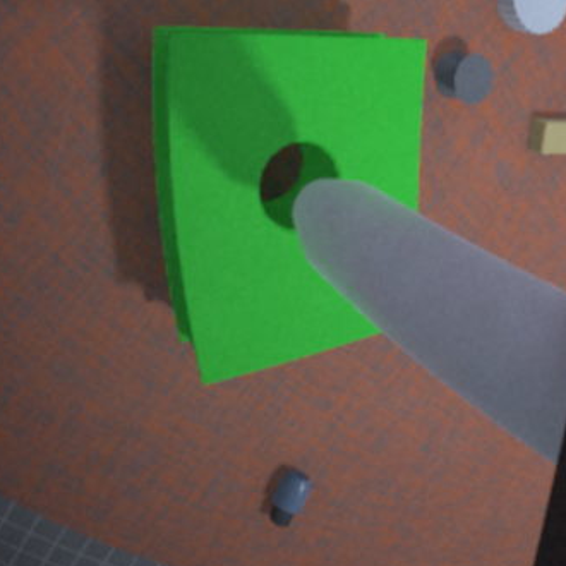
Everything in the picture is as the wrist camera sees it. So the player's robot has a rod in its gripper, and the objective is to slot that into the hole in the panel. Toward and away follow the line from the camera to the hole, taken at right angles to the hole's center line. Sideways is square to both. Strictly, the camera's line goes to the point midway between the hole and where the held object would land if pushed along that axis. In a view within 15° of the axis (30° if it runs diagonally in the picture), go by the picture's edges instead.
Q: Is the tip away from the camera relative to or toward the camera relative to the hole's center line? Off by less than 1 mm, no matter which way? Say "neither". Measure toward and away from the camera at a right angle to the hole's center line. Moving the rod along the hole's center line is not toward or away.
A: Toward

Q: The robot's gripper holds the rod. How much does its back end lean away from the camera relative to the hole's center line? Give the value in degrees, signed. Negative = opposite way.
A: -2

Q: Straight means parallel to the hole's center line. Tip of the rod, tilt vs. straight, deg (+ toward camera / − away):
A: -2°

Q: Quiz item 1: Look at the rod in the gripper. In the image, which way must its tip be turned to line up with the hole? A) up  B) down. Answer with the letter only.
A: B

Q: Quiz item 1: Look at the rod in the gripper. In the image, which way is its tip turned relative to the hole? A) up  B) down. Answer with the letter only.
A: A

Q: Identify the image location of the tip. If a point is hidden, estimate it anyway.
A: (322, 210)

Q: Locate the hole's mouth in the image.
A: (300, 187)

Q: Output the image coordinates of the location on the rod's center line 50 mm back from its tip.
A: (408, 275)

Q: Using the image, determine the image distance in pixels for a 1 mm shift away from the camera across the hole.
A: 2.5

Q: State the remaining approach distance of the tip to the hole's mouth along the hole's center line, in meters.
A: 0.0241 m

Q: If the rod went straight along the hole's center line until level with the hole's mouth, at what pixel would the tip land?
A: (292, 188)
